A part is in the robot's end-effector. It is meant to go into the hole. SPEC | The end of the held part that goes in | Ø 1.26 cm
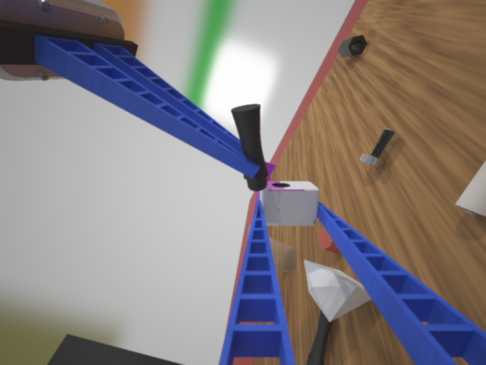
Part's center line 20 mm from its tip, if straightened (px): [258, 153]
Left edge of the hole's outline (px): [271, 184]

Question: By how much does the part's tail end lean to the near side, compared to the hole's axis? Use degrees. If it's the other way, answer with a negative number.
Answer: 22.0

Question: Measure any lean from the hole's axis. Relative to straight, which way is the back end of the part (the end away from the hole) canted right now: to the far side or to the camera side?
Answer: Camera side
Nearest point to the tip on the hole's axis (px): [281, 180]
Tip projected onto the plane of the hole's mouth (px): [257, 190]
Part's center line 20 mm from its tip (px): [253, 157]
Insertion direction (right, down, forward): [0.00, 0.97, 0.24]
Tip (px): [257, 185]
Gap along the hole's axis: 3 mm
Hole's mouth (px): [280, 185]

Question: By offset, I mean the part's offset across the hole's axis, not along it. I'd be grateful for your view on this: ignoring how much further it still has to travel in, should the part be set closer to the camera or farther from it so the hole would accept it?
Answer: farther
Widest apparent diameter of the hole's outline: 19 px
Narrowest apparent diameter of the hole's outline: 5 px

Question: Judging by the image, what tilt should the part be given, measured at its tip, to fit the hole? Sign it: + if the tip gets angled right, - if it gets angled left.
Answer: -6.7°

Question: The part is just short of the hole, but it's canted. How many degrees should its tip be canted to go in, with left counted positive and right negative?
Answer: +6.7°
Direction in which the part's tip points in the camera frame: [0.16, 0.81, 0.57]
